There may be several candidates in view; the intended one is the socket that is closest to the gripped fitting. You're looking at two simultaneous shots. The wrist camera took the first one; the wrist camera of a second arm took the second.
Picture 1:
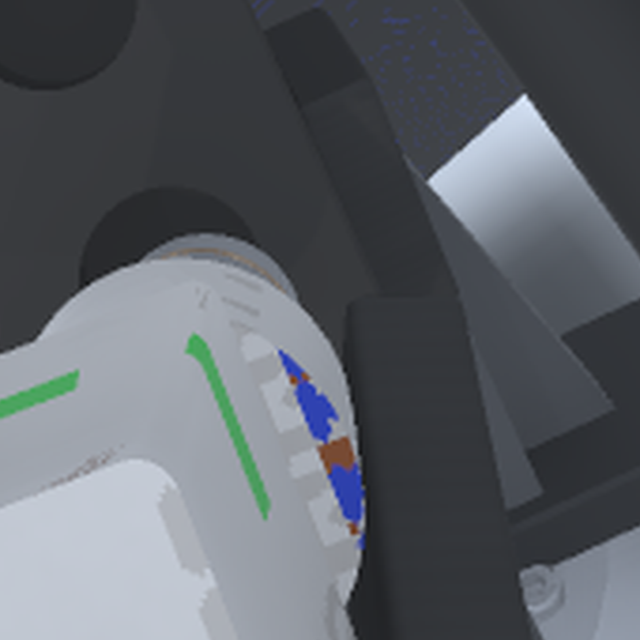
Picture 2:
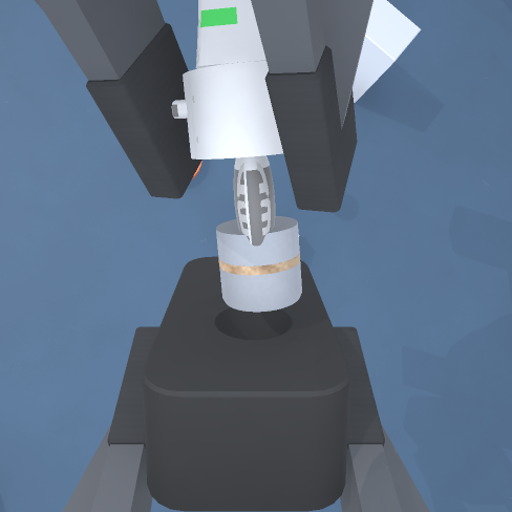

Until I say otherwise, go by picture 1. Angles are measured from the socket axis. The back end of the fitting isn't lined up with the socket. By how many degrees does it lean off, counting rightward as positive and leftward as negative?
-5°
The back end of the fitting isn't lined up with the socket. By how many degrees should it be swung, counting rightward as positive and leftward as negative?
+5°
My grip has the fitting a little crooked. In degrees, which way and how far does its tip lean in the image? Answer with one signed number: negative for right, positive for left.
-5°
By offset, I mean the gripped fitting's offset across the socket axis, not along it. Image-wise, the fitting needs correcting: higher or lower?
Higher
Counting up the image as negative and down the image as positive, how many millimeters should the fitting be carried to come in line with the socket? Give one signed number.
-2.1 mm
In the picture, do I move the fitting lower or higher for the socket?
Move it higher in the picture.
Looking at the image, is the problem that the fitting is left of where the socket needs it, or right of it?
It's right of it.
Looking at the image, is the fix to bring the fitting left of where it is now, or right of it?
The fix is to bring it left.
